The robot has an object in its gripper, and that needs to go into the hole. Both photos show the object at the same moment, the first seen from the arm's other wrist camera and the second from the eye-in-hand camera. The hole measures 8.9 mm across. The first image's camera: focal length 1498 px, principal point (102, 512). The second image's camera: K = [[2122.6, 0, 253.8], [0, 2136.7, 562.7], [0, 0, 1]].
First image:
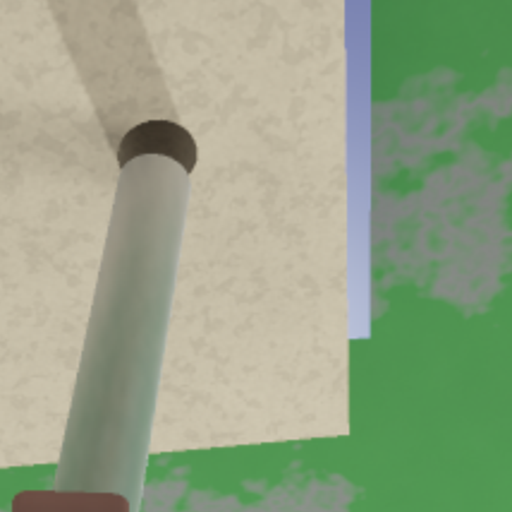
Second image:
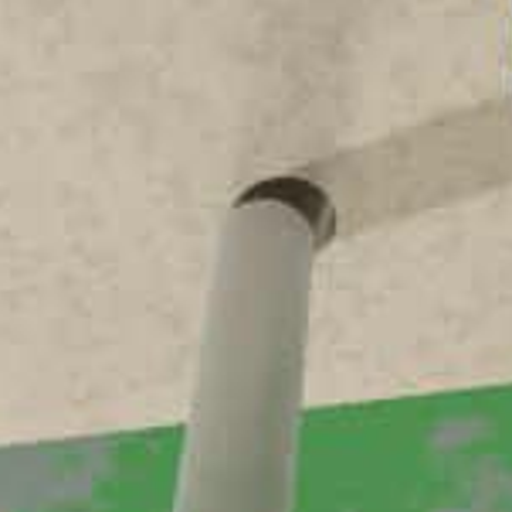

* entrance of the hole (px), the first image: (157, 155)
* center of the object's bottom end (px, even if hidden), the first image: (155, 179)
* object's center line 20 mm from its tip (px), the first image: (133, 300)
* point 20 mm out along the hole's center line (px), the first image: (163, 264)
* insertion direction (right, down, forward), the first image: [-0.01, -0.71, 0.70]
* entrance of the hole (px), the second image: (283, 221)
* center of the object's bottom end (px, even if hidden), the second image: (266, 237)
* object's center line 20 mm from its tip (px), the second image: (250, 369)
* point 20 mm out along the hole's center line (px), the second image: (287, 379)
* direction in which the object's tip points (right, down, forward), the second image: [0.07, -0.61, 0.79]
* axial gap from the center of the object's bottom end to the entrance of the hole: 0.0025 m
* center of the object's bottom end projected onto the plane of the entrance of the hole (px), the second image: (266, 219)
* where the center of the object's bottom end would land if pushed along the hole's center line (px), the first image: (154, 166)
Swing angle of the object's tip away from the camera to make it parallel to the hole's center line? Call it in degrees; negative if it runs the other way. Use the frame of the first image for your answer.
3
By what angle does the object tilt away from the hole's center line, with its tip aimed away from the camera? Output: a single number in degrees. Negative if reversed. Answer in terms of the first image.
-3
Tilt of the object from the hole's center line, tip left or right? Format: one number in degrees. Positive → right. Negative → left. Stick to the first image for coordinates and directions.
9
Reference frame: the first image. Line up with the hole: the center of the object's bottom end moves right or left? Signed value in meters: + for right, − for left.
0.0004
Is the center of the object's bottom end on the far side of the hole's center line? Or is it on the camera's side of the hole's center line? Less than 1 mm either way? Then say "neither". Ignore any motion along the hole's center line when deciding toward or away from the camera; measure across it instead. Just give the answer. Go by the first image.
far side
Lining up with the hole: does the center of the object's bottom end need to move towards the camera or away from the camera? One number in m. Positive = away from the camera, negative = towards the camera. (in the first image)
-0.0014
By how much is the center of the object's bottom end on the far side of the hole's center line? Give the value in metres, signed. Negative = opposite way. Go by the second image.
-0.0002
